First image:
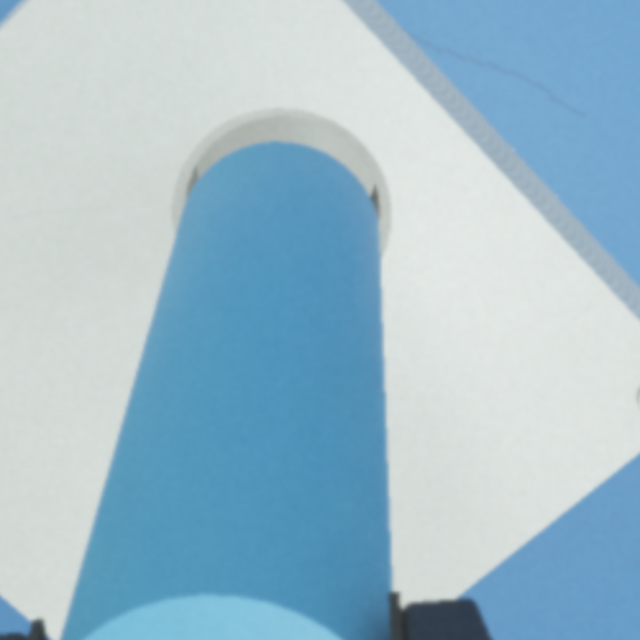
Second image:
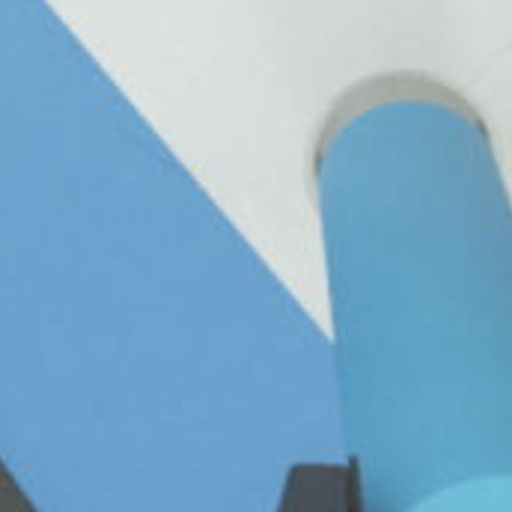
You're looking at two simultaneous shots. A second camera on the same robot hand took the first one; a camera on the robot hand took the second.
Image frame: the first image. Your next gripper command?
It's lined up and straight, so slide it straight in.
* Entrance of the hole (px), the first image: (281, 216)
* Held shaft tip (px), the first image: (279, 239)
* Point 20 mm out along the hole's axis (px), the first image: (276, 268)
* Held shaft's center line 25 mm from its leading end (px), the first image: (270, 311)
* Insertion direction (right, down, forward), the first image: [0.00, -0.44, 0.90]
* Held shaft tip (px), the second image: (408, 187)
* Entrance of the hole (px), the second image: (404, 165)
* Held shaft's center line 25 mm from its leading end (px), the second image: (423, 253)
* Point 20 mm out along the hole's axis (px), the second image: (414, 213)
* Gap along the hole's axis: 9.3 mm
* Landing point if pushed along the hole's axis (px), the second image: (404, 165)
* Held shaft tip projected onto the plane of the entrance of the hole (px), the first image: (281, 216)
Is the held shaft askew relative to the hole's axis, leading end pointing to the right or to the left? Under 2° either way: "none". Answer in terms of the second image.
none
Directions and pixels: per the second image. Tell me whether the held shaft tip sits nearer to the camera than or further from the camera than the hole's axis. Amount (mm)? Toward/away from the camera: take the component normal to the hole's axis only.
0.0 mm
